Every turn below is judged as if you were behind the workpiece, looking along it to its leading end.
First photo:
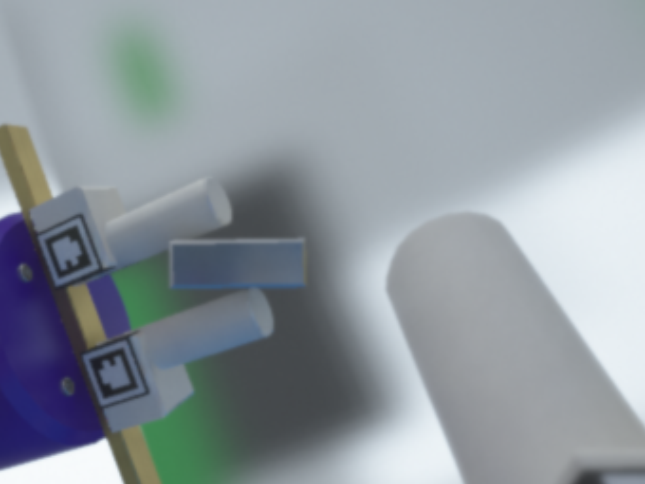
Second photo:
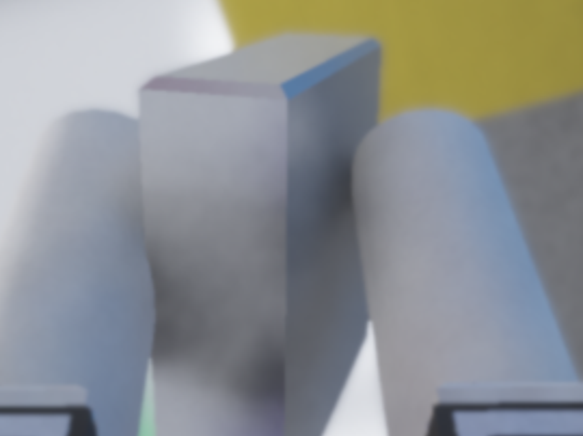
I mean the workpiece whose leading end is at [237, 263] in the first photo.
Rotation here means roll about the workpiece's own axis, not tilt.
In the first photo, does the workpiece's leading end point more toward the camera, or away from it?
Toward

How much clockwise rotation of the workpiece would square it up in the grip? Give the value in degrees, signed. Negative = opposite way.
20

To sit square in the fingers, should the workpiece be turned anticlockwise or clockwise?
Clockwise
